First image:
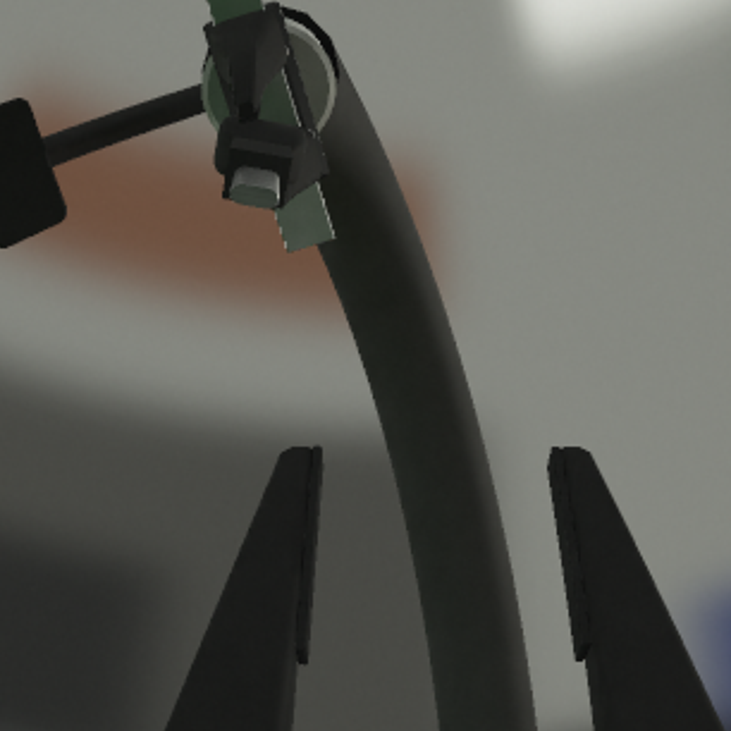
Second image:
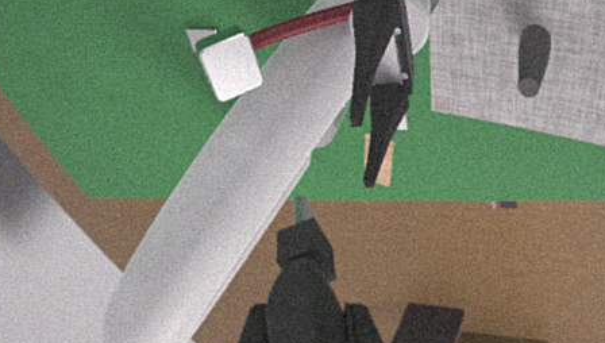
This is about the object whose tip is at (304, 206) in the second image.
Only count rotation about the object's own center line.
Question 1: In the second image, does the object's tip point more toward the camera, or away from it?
Away
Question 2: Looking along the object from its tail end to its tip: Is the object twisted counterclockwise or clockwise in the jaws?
Counterclockwise
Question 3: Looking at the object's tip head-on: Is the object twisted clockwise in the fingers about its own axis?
Yes
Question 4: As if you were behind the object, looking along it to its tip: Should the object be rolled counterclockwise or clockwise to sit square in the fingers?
Clockwise
